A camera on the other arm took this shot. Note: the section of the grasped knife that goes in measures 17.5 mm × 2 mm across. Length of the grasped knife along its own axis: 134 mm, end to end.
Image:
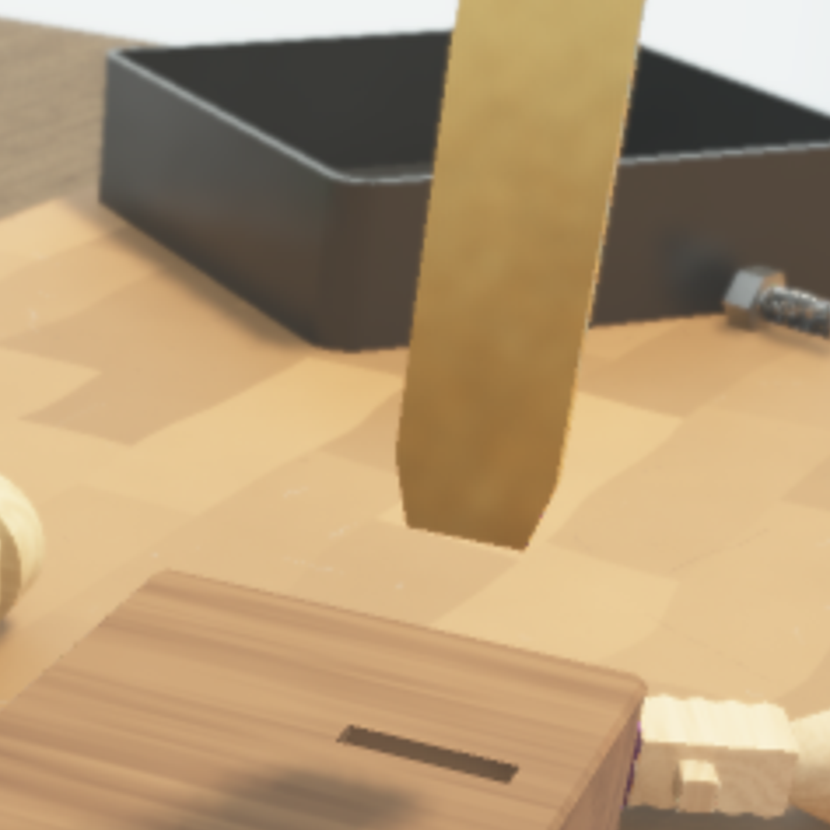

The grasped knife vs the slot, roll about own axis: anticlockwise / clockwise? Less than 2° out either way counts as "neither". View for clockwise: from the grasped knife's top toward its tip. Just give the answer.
neither
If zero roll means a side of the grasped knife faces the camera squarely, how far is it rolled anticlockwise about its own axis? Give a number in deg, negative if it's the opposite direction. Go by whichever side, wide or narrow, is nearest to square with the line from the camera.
-14
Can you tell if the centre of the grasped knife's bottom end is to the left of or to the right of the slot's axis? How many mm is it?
0 mm
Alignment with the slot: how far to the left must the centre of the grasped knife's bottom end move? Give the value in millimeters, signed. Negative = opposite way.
0
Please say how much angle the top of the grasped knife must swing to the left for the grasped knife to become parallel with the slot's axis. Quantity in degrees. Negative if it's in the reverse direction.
0
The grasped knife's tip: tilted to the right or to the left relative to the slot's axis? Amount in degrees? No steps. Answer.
0°
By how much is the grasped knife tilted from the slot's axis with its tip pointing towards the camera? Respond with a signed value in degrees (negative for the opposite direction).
0
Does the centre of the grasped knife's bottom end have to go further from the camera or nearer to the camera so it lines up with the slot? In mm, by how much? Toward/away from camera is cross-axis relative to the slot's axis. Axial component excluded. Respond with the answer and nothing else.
nearer, 2 mm
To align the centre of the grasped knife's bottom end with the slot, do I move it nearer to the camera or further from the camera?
nearer
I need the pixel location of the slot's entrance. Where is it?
(427, 753)
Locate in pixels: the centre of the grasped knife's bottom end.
(465, 537)
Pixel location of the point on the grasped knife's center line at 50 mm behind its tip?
(543, 47)
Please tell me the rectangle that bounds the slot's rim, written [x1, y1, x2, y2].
[335, 724, 520, 784]
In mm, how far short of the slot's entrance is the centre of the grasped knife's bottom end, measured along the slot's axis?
25 mm
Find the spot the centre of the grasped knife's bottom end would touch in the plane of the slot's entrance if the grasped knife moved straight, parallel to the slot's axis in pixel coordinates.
(433, 745)
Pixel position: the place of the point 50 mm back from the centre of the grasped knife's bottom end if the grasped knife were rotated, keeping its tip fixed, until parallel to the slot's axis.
(543, 47)
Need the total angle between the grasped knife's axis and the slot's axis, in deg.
0°
